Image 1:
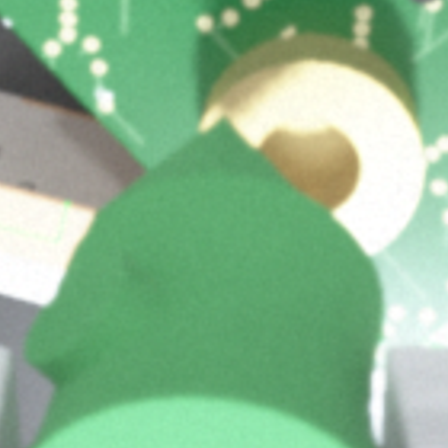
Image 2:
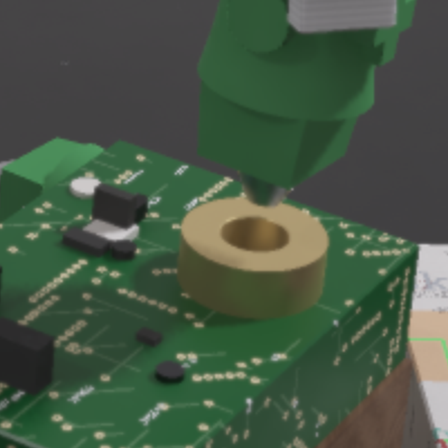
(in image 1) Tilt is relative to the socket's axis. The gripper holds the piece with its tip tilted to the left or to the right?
The tip is tilted to the left.
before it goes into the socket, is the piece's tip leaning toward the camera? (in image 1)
yes
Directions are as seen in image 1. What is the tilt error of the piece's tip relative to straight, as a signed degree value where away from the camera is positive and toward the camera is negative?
-5°
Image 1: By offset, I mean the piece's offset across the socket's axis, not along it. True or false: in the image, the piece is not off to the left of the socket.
False
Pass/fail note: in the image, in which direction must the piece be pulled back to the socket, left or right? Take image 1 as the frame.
Right
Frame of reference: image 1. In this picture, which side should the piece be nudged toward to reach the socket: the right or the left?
It should be nudged toward the right.
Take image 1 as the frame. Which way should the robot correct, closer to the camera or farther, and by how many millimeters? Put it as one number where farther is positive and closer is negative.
+1.6 mm
